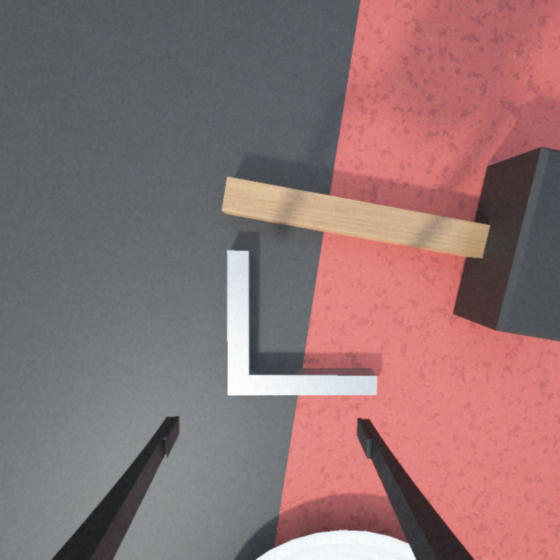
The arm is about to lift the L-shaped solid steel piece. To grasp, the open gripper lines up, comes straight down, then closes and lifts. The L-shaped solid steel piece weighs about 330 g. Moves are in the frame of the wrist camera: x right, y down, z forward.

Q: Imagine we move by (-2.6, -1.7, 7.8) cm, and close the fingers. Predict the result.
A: The fingers miss it, and close on air.
